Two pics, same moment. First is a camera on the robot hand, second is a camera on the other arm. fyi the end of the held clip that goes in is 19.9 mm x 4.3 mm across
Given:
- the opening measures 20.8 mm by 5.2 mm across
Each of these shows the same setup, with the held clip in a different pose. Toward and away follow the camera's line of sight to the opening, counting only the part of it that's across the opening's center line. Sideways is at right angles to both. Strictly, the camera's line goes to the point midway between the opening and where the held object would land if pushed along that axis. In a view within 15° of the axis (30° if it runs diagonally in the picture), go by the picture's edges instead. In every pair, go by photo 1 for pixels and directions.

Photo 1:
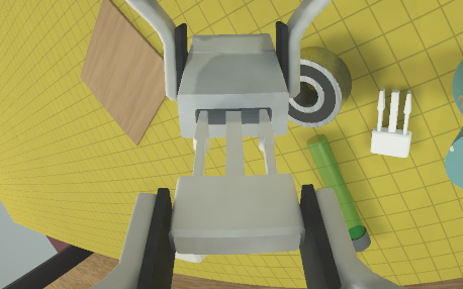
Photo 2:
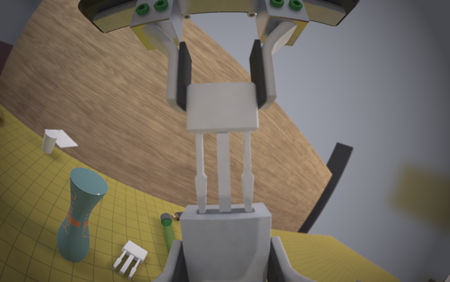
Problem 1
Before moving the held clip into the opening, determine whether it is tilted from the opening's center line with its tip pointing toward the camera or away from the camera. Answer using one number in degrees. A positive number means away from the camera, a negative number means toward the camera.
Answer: 0.0
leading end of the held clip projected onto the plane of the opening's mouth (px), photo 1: [233, 116]

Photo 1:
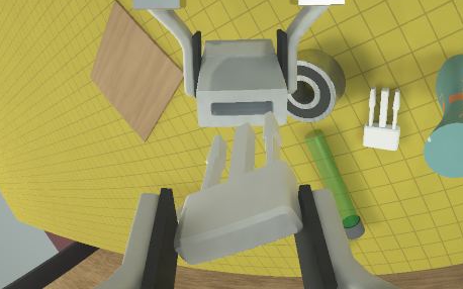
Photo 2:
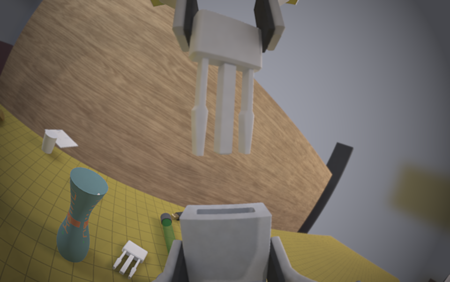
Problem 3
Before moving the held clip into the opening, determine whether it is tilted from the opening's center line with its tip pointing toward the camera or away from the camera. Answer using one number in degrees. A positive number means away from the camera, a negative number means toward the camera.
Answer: +7.2
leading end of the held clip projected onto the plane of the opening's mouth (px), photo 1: [242, 94]

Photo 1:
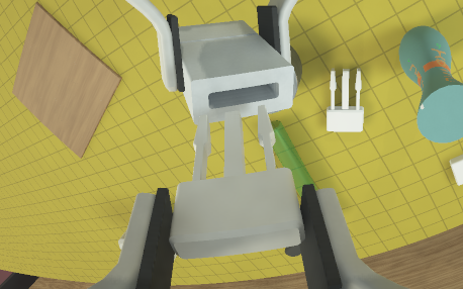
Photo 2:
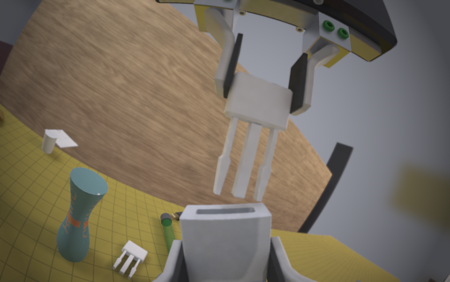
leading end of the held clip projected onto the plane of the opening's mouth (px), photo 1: [229, 109]
